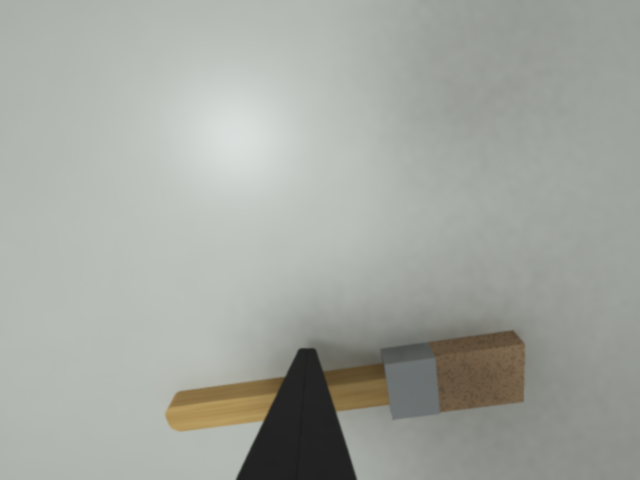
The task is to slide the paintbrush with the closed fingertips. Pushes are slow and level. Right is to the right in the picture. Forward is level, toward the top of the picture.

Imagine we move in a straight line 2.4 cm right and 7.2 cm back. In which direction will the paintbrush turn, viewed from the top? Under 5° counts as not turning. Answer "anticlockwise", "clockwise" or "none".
anticlockwise

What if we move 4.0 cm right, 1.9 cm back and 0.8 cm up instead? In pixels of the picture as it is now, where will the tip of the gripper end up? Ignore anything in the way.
(384, 392)
